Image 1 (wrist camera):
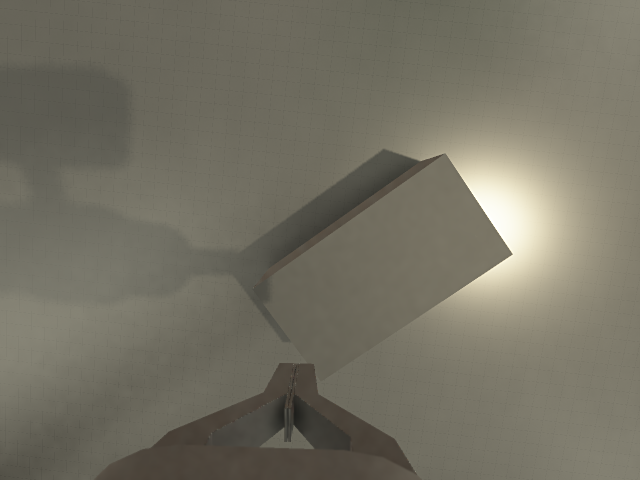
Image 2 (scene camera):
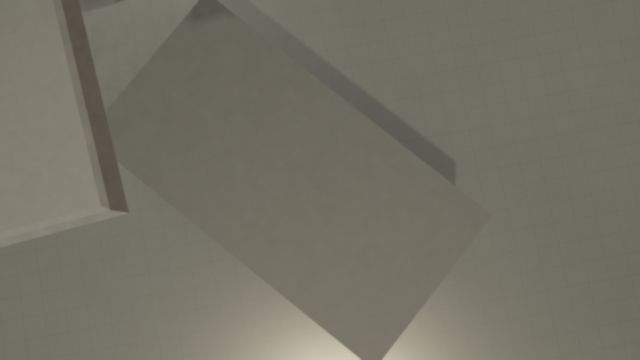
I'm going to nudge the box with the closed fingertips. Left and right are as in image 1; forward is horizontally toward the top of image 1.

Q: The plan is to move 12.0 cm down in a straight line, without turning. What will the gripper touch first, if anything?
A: The box
